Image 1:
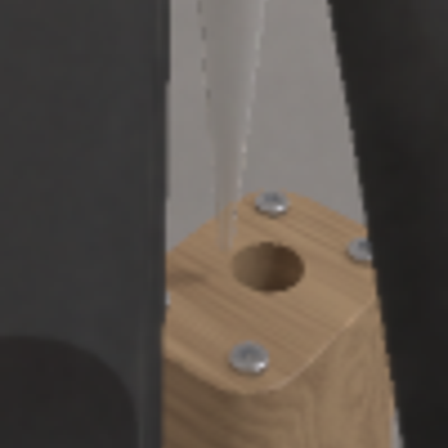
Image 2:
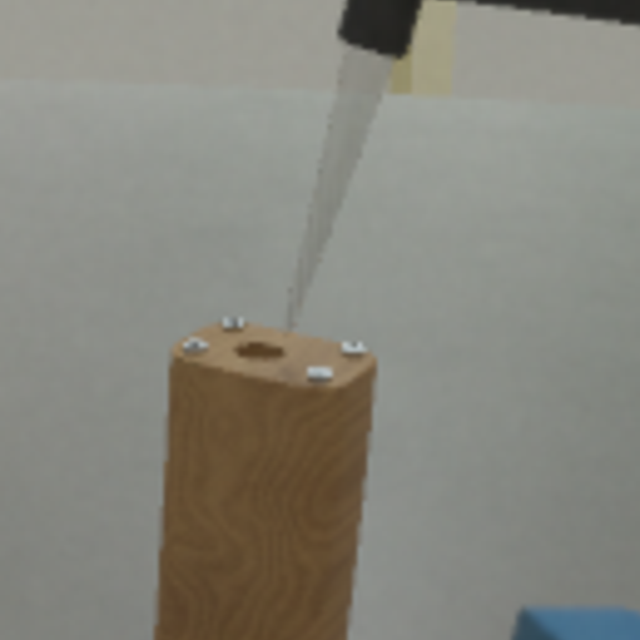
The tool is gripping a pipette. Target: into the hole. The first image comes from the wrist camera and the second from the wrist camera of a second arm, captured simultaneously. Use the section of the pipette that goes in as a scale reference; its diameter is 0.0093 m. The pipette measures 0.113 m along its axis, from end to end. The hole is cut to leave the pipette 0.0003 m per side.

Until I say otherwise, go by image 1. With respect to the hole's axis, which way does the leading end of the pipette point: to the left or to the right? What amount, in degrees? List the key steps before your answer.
Leading end at (225, 246)
30 mm back along its center line: (229, 82)
If it were straight, that would be at (225, 44)
The difference has a component of 5.0 px to the right
At about 8.1 px/mm, that's 5.0 / 8.1 = 0.6 mm
Its tail end leans asin(0.6 / 30) = 1° that way, so its leading end points to the left
Answer: 1° left
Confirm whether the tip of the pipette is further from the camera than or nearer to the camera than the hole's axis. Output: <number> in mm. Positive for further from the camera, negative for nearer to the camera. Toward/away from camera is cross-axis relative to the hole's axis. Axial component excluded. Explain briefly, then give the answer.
Image 1: leading end at (225, 246), hole at (267, 266)
Image 2: leading end at (286, 333), hole at (260, 351)
Let g be the gap along the axis, d the offset away from image 1's camera, and s the offset to the right in image 1
s ≈ -5.7 mm
In image 1 it looks 2.2 mm out along the axis: 0.78 g + 0.62 d + 0.01 s = 2.2
In image 2 it looks 4.6 mm across the axis (right is positive): -0.97 d - 0.23 s = 4.6
Solving: g = 5.6 mm, d = -3.4 mm
Answer: -3.4
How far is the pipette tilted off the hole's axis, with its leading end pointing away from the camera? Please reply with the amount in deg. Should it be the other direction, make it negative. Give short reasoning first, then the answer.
If it were straight, the pipette would be seen about 52° from end-on
It's seen about 38° from end-on
Its tail end leans 52 - 38 = 14° nearer to the camera, so its leading end points further from the camera
Answer: 14
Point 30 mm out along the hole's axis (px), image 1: (269, 70)
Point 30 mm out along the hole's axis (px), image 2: (268, 197)
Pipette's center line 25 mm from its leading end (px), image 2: (325, 205)
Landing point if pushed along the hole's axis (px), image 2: (284, 361)
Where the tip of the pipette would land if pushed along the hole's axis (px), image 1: (225, 283)
